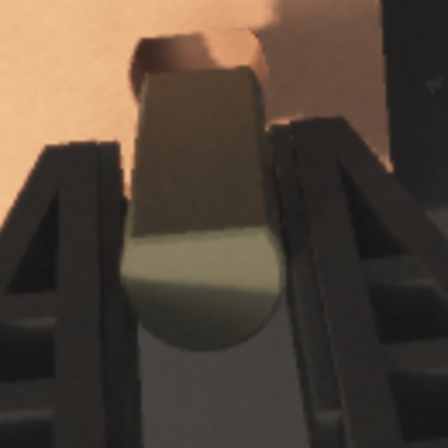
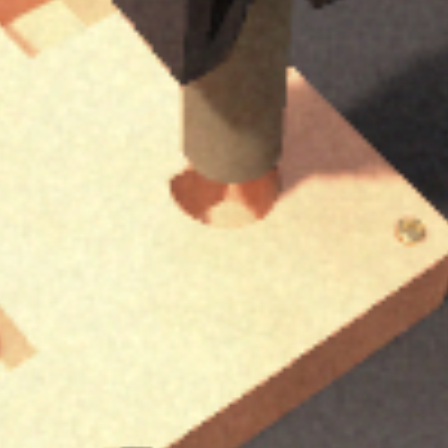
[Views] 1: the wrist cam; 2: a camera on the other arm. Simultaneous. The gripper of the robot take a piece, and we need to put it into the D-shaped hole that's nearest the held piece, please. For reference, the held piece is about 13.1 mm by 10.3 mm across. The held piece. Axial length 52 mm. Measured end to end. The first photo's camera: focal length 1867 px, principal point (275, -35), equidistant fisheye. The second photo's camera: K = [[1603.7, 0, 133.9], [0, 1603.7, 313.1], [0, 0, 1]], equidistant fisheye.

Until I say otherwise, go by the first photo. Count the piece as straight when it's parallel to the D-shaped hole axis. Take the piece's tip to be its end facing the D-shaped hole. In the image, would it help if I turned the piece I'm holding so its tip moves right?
No
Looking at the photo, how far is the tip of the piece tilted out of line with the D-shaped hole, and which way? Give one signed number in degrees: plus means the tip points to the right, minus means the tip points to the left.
2°
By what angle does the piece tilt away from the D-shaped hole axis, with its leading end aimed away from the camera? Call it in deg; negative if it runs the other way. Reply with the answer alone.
5
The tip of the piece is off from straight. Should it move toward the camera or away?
toward
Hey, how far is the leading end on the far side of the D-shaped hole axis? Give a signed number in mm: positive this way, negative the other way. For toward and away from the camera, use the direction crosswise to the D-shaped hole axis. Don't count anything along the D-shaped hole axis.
0
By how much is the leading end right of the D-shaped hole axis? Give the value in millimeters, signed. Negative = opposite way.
0
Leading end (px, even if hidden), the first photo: (201, 102)
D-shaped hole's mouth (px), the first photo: (198, 74)
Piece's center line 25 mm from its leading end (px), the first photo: (202, 175)
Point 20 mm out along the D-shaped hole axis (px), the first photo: (206, 140)
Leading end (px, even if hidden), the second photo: (232, 146)
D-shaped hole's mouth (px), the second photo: (224, 180)
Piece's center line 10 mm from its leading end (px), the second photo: (233, 95)
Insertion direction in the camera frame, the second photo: [-0.05, 0.51, 0.86]
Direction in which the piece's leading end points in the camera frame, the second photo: [0.03, 0.55, 0.83]
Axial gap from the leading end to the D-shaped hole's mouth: 8 mm
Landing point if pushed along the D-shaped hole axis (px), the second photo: (226, 182)
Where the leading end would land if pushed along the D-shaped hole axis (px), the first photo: (198, 77)
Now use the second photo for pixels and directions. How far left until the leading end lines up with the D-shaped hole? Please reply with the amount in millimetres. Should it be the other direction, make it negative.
0
